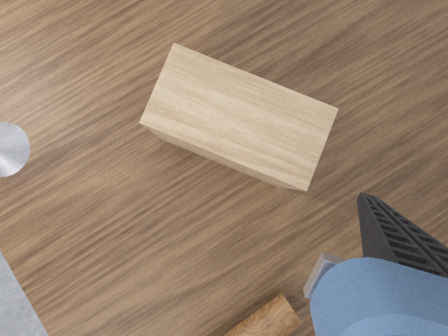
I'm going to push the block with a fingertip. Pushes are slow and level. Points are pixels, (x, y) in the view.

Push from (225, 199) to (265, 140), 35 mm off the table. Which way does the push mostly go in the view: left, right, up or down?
up

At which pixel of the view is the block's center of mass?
(234, 126)

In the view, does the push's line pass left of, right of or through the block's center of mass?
Right of it

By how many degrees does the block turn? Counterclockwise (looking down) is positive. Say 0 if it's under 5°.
26
